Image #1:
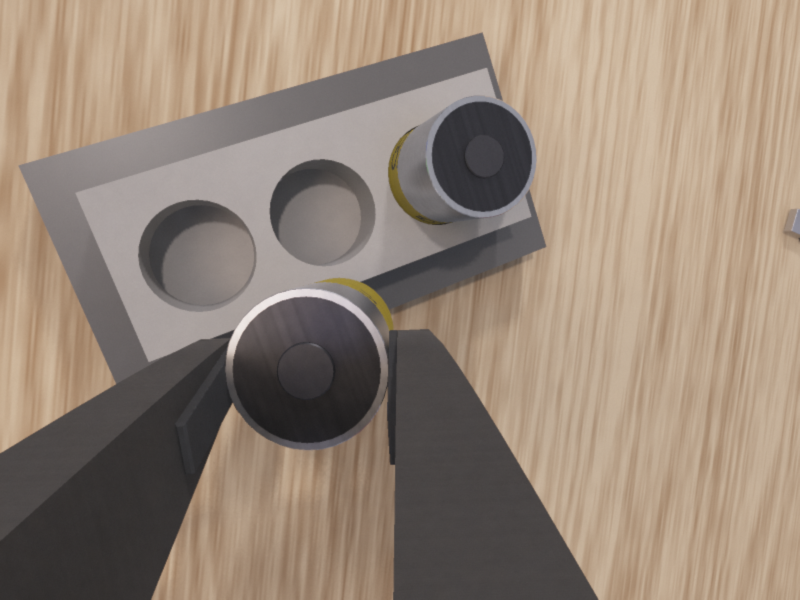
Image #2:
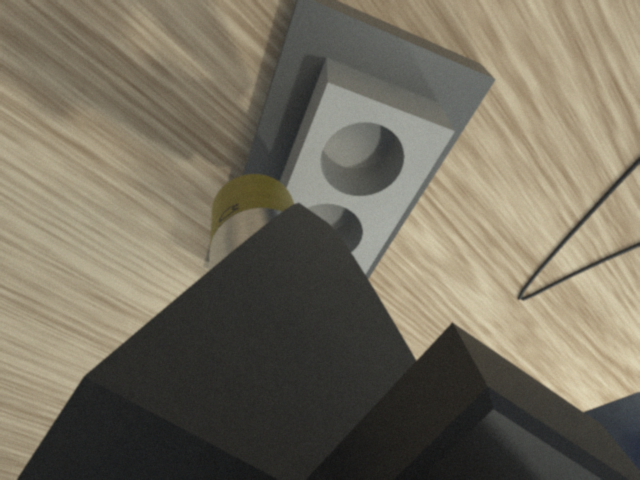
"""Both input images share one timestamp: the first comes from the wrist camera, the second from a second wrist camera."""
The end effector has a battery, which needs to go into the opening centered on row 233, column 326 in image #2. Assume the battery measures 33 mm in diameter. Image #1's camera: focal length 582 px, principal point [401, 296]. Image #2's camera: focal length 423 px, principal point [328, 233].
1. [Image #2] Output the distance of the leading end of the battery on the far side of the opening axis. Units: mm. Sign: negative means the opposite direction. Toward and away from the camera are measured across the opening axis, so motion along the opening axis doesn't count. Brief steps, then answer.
Tip at [254, 212], opening at [326, 233]
Gap along the axis ≈ 12.6 mm
Pushed straight in, it lands at [257, 194]
Its miss has a component of 34.2 px toward the camera
Scale that way ≈ 1.8 px/mm
Offset = 34.2 / 1.8 = 19.0 mm
=> -19.0
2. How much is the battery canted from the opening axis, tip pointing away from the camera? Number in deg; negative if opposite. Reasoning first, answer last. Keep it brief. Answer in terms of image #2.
Tip at [254, 212]
10 mm back along its center line: [255, 223]
If it were straight, that would be at [251, 228]
The difference has a component of 4.5 px toward the camera
At about 2.03 px/mm, that's 4.5 / 2.03 = 2.2 mm
Its back end leans asin(2.2 / 10) = 13° that way, so its tip points away from the camera
=> +13
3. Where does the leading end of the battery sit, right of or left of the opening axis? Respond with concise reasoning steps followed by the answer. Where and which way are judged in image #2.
Tip at [254, 212], opening at [326, 233]
Gap along the axis ≈ 12.6 mm
Pushed straight in, it lands at [257, 194]
Its miss has a component of 70.9 px left
Scale that way ≈ 2.26 px/mm
Offset = 70.9 / 2.26 = 31.4 mm
=> left
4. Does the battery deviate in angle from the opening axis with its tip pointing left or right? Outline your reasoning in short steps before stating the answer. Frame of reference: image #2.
Tip at [254, 212]
10 mm back along its center line: [255, 223]
If it were straight, that would be at [251, 228]
The difference has a component of 4.6 px right
At about 2.64 px/mm, that's 4.6 / 2.64 = 1.7 mm
Its back end leans asin(1.7 / 10) = 10° that way, so its tip points left
=> left
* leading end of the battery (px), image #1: [339, 331]
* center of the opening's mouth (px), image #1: [323, 213]
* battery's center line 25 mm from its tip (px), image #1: [329, 343]
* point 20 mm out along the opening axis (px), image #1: [334, 208]
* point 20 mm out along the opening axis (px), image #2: [327, 263]
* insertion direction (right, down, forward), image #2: [-0.02, -0.64, 0.77]
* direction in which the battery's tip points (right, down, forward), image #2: [-0.22, -0.45, 0.86]
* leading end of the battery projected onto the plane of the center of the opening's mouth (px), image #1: [332, 326]
